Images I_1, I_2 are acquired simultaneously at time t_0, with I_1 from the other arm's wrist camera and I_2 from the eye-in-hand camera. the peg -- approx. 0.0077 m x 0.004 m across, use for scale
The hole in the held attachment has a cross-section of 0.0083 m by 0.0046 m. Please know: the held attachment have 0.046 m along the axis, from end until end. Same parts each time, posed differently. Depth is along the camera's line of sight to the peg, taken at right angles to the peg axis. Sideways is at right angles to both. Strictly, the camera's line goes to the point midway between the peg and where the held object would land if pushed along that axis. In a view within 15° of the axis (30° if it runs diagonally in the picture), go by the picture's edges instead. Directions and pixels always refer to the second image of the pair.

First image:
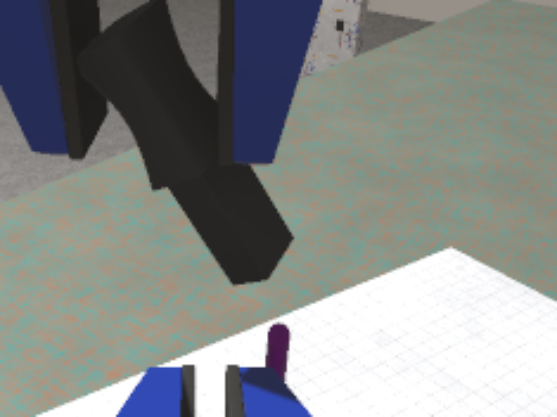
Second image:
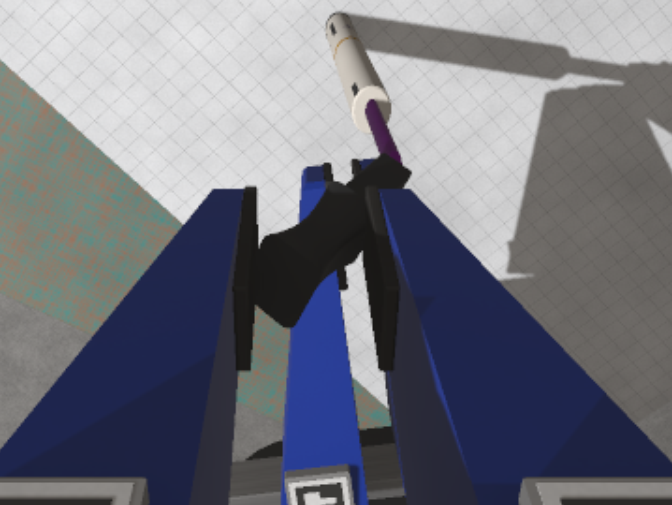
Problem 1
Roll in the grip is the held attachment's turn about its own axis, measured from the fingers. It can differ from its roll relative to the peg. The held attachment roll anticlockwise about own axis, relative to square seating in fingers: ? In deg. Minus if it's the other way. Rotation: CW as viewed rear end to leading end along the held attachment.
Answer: -24

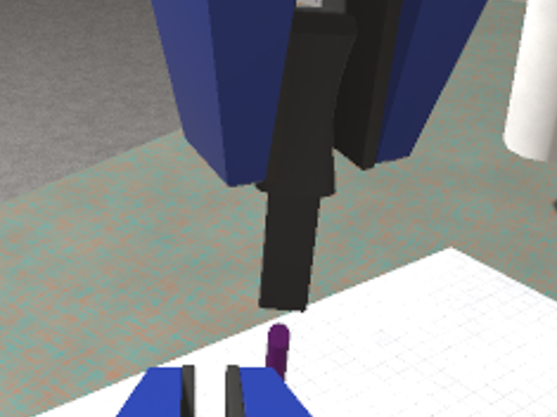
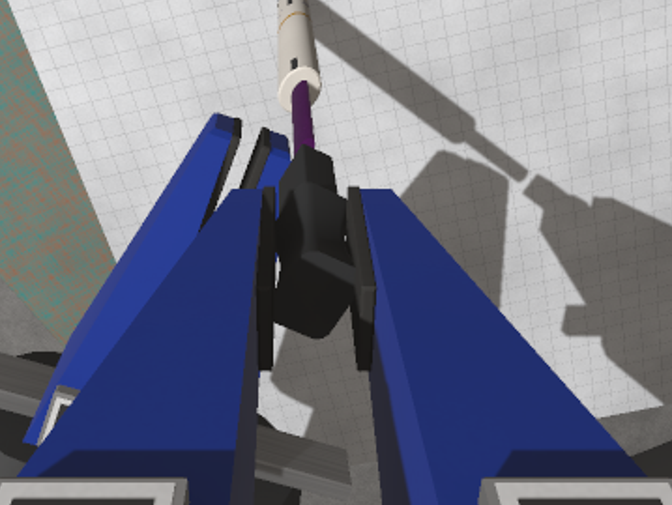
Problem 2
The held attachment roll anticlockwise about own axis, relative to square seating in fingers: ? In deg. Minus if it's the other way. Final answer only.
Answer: -29
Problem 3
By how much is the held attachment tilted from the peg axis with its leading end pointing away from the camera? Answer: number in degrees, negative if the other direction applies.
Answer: 0

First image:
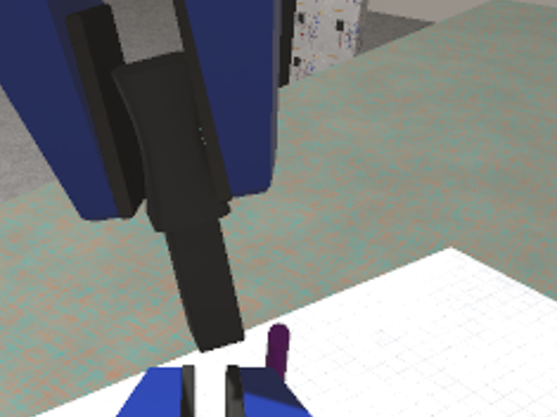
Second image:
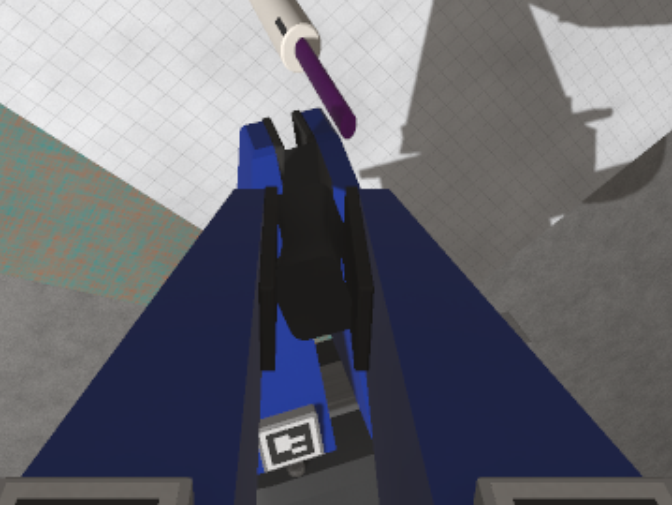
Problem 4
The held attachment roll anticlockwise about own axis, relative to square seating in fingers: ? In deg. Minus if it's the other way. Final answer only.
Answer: +20
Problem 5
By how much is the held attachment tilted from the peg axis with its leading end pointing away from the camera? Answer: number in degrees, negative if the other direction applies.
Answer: +13

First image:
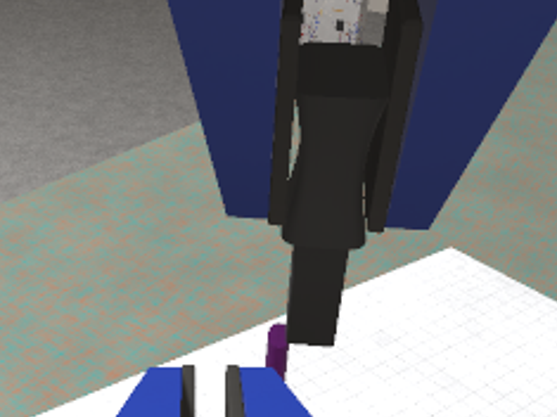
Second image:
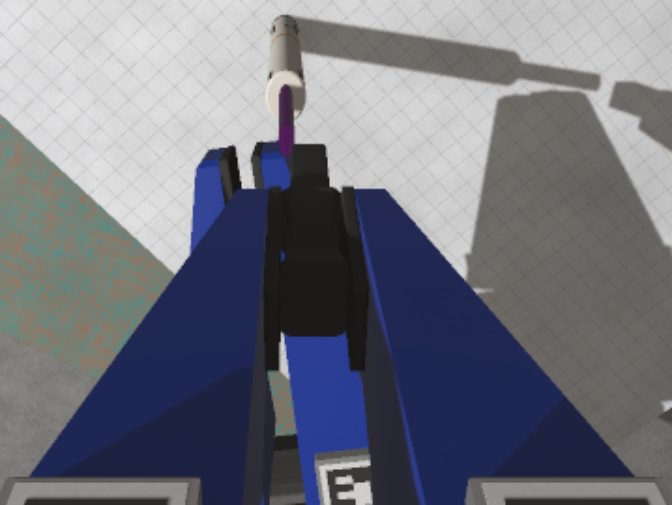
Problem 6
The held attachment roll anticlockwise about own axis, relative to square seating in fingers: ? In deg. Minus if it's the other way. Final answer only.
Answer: 0
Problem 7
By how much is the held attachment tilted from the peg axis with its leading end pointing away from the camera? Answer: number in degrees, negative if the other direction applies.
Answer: -9

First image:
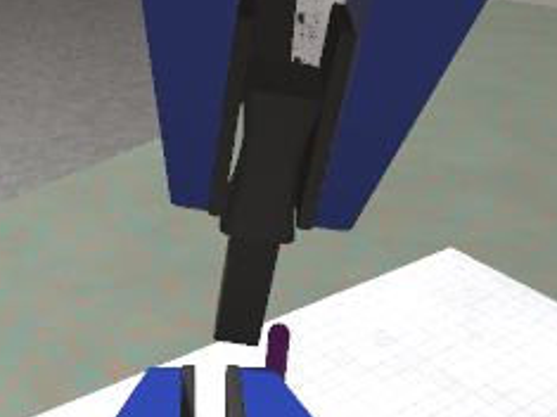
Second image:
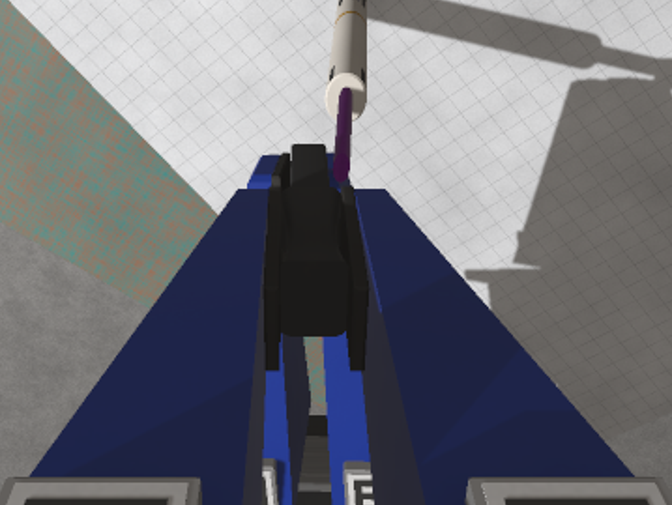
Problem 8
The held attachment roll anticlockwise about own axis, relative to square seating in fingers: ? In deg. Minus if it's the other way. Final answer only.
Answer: 0
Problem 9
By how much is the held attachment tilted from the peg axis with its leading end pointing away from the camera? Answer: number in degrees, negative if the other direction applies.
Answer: 0

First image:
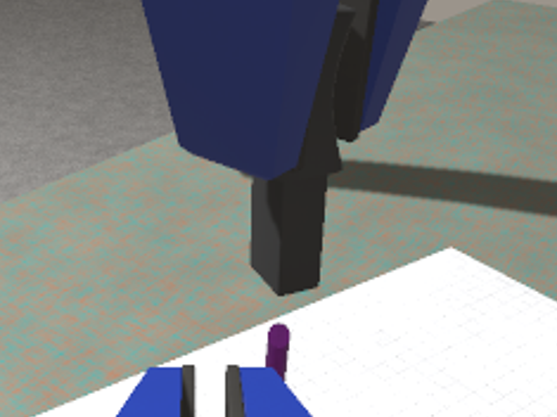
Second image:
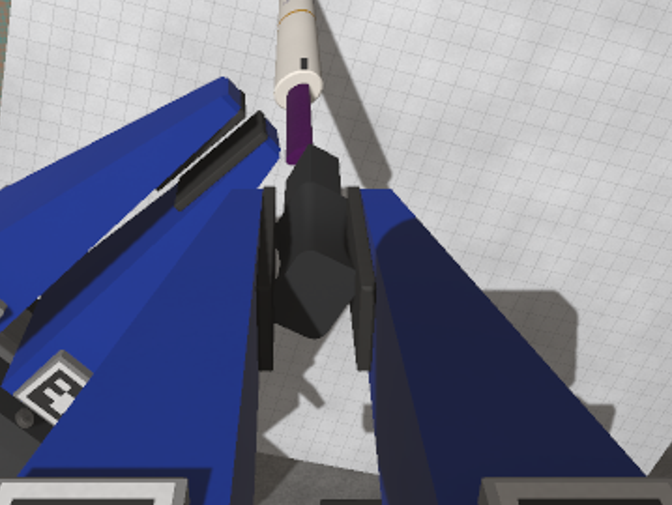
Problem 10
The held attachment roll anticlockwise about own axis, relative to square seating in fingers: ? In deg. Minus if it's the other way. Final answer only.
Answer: -29
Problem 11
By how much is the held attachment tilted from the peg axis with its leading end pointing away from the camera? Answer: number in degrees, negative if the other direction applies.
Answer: +2
